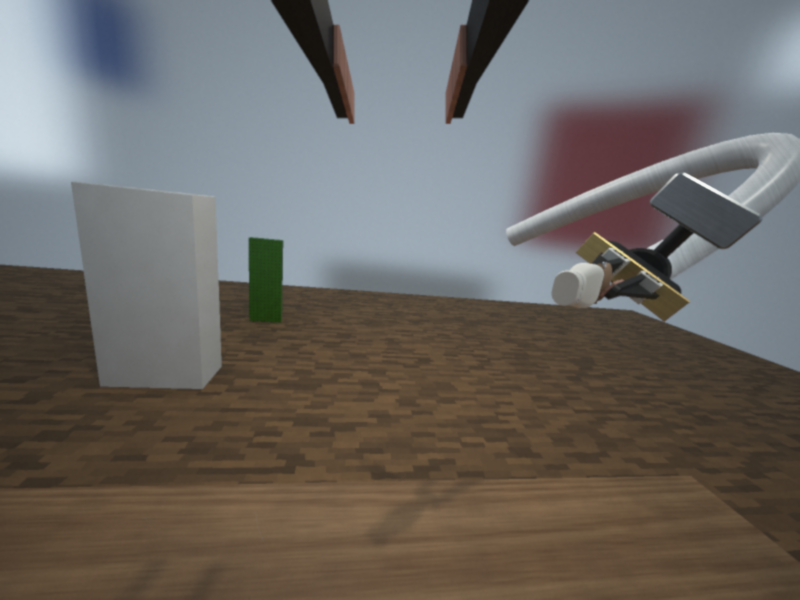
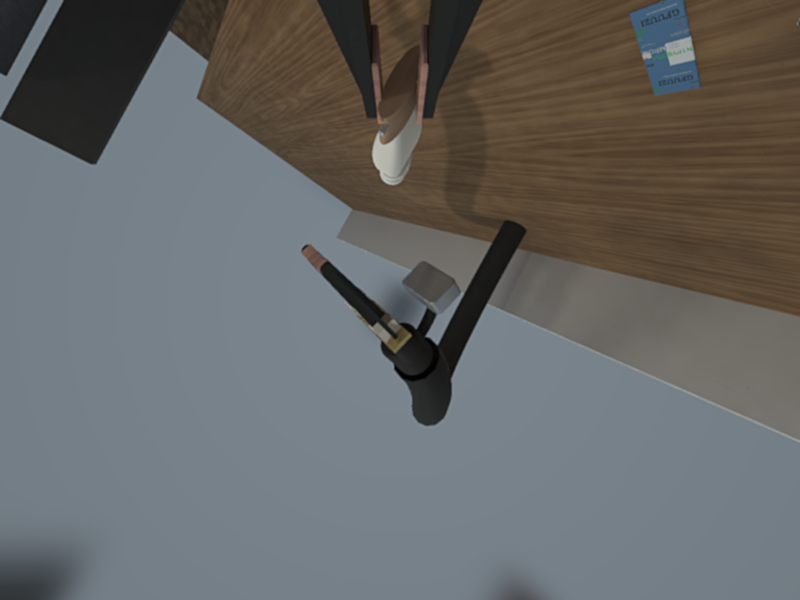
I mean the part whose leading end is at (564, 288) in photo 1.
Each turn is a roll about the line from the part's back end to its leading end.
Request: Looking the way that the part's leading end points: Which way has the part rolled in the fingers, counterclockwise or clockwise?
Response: clockwise
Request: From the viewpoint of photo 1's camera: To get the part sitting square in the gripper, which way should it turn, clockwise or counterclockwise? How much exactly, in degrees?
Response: 29 deg clockwise
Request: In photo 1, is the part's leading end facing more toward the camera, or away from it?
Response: toward
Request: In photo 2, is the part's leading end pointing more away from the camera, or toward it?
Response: away
